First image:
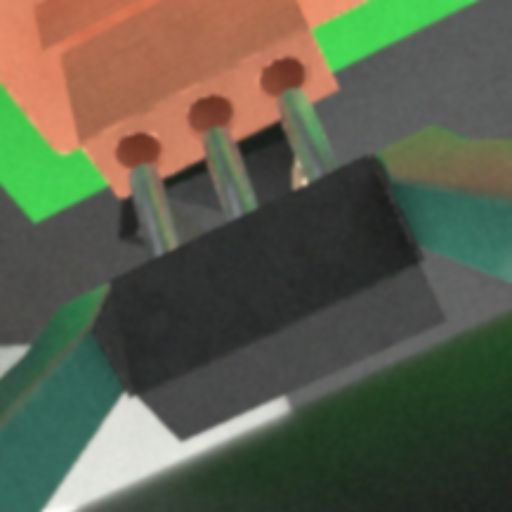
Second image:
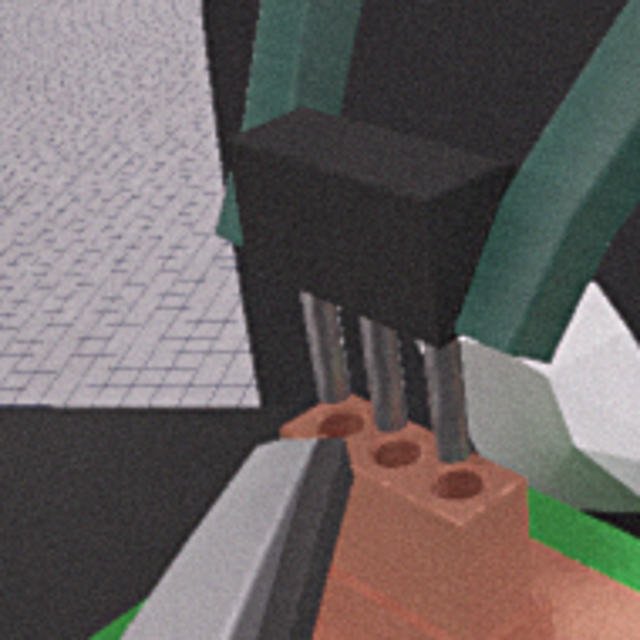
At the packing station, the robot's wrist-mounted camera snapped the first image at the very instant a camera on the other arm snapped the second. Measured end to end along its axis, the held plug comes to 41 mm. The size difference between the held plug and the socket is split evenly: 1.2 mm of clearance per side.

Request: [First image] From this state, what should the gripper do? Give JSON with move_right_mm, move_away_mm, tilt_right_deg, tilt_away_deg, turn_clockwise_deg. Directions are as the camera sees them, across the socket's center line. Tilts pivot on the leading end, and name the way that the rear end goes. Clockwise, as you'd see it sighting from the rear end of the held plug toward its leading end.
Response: {"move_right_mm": 0.2, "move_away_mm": -0.2, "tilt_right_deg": 0, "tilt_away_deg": -1, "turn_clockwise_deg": 0}
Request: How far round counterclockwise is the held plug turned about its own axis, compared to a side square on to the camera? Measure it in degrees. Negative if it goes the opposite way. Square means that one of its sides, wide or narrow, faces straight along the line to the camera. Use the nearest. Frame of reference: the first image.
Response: +10
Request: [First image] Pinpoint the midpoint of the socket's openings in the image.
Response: [210, 117]
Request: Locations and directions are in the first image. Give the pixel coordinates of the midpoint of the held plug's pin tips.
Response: [216, 139]
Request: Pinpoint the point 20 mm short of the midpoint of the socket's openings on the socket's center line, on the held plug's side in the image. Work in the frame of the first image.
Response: [242, 209]
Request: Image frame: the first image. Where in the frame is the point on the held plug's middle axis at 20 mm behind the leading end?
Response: [251, 237]
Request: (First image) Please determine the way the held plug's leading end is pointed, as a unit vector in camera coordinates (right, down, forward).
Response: [-0.24, -0.73, 0.64]
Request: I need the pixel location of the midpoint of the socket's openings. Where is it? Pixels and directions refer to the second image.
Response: [397, 450]
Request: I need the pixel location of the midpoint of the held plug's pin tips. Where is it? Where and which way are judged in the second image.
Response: [391, 423]
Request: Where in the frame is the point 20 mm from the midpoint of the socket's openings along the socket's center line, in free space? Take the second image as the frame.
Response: [382, 326]
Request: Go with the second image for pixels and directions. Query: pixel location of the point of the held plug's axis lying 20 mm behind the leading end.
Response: [374, 296]
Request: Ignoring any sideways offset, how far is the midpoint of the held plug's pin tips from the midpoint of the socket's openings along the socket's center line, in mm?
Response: 4.6 mm
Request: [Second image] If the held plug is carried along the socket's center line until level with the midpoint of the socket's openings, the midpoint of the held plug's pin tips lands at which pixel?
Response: [395, 450]
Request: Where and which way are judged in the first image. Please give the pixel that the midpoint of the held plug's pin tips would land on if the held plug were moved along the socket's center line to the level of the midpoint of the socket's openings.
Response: [210, 119]
